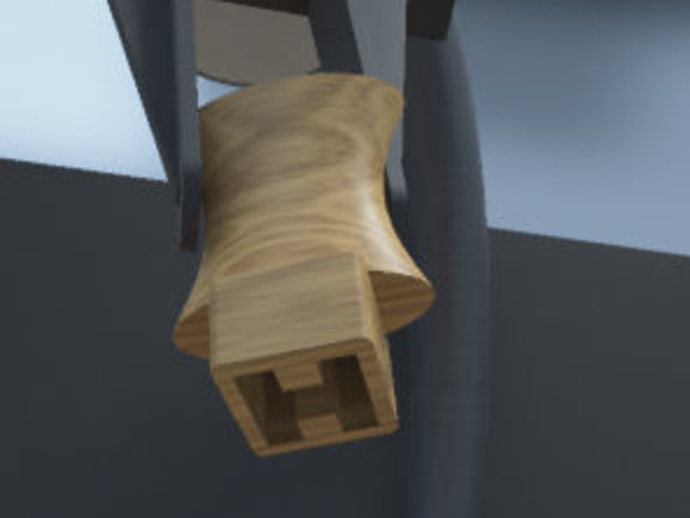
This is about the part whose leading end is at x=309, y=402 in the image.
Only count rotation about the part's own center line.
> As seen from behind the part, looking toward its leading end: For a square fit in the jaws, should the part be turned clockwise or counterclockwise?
Counterclockwise

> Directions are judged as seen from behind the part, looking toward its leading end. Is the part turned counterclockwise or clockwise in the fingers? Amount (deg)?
Clockwise, 24°
